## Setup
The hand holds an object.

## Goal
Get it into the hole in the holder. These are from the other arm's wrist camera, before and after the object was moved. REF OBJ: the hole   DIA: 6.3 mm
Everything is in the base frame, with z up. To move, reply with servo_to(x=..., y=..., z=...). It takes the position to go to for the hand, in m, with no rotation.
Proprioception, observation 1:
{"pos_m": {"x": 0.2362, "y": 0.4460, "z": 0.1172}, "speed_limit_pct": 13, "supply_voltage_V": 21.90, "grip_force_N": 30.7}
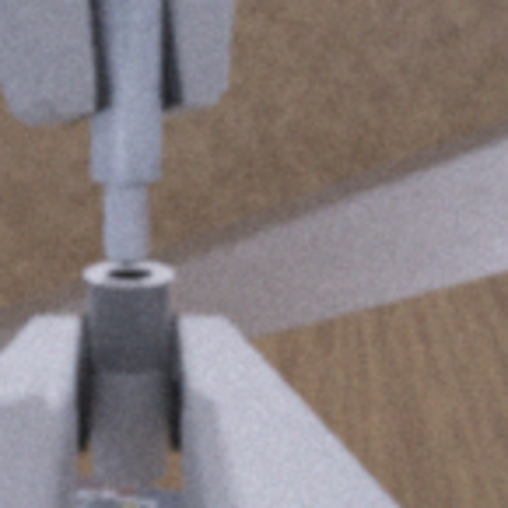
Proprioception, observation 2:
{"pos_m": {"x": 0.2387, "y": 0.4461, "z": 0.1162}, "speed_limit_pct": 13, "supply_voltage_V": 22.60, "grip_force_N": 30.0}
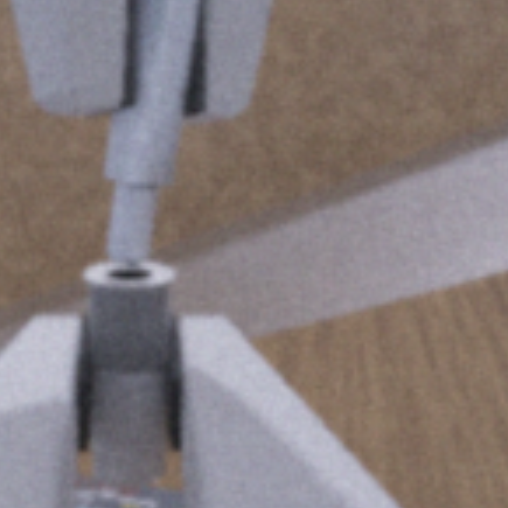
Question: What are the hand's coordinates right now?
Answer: {"x": 0.2387, "y": 0.4461, "z": 0.1162}
